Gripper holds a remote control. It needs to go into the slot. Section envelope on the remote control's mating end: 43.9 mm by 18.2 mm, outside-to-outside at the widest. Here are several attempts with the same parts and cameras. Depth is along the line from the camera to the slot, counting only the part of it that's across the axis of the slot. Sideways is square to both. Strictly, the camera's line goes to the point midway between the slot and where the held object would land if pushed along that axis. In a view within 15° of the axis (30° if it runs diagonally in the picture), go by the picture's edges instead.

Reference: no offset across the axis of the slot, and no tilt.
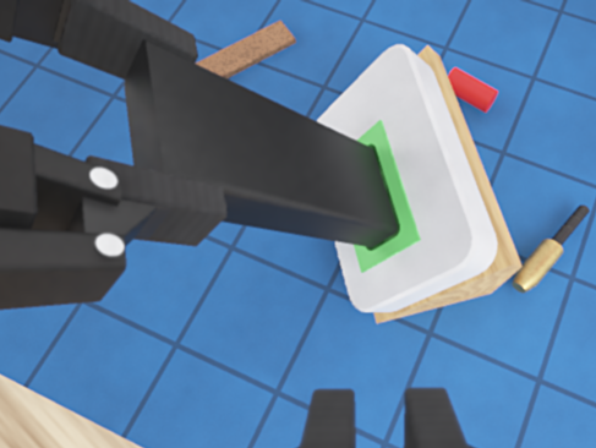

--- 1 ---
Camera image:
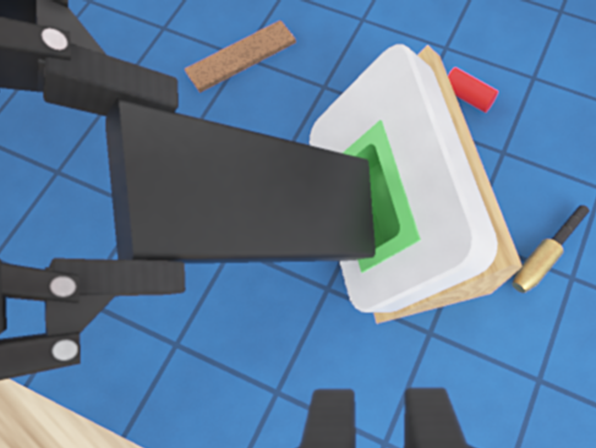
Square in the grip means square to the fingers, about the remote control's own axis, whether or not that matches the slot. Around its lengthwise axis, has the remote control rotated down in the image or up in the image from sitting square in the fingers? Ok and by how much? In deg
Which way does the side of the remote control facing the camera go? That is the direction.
down, 0.2°

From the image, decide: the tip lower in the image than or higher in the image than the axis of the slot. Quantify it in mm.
lower, 7.5 mm

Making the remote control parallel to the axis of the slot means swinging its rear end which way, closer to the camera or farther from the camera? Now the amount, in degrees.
closer, 1.9°

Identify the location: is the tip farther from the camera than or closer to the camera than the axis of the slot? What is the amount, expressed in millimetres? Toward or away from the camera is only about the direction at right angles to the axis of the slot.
farther, 2.3 mm

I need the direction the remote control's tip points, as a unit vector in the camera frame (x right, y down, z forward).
[0.71, -0.07, 0.70]

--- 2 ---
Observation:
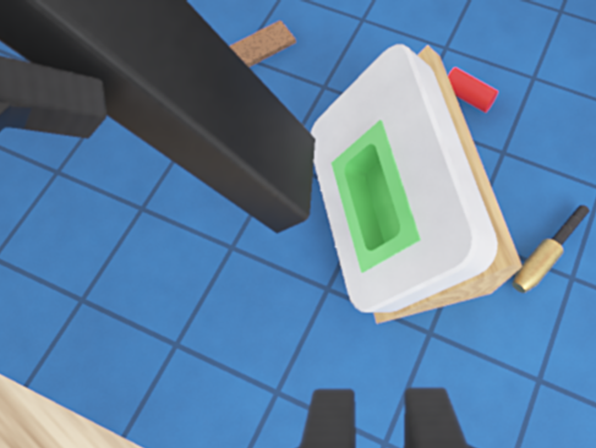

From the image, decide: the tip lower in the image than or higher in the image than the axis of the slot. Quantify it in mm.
lower, 3.8 mm

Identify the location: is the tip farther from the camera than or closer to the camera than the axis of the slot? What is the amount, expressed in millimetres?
farther, 9.7 mm

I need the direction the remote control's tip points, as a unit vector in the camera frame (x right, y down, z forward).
[0.54, 0.38, 0.75]
